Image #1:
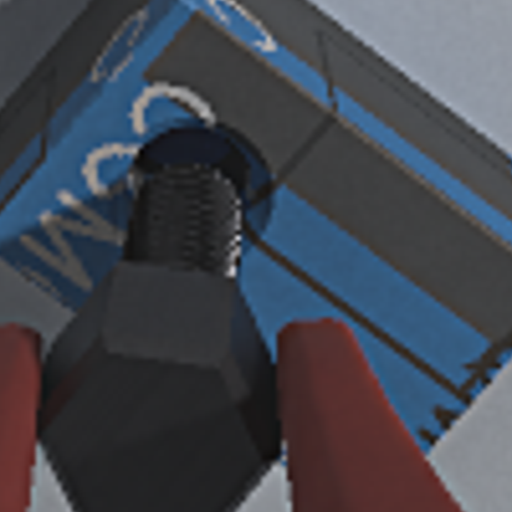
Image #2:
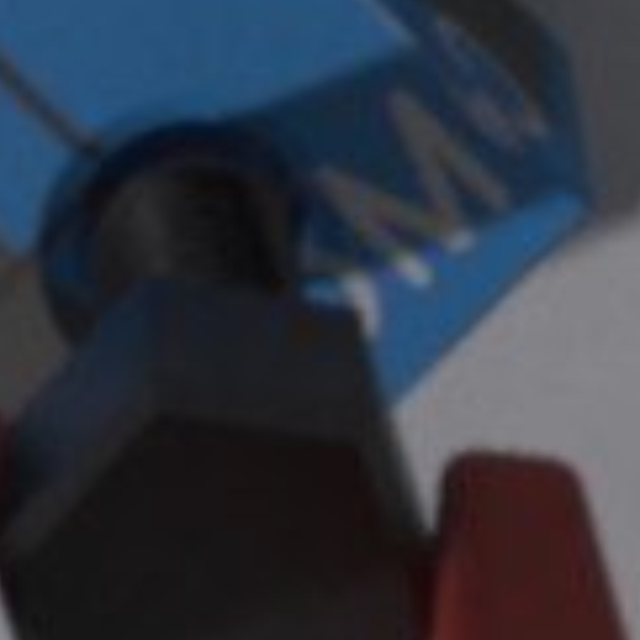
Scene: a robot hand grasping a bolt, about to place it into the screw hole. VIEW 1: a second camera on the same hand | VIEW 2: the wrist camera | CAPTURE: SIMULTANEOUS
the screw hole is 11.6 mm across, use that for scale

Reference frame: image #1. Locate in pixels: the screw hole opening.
(190,196)
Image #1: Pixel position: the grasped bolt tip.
(187,211)
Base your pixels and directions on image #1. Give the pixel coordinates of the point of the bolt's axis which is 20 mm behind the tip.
(168,347)
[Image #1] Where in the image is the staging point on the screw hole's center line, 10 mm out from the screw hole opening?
(192,259)
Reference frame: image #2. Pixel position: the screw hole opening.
(190,249)
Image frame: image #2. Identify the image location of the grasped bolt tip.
(194,252)
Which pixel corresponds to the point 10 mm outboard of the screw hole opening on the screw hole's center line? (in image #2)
(176,337)
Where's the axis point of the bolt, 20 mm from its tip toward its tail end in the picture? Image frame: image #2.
(208,451)
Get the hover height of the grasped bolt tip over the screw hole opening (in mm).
1.6
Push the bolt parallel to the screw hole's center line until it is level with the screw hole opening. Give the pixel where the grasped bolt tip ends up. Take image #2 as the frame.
(196,239)
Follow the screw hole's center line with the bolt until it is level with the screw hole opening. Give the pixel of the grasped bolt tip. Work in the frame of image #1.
(187,202)
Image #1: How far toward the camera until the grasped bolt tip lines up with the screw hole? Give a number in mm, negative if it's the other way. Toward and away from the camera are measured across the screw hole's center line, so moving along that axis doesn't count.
+0.5
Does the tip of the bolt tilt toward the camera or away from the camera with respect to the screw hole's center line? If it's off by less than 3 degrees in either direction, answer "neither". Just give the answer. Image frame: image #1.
neither
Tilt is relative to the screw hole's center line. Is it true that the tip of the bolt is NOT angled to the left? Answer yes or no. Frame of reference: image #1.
yes
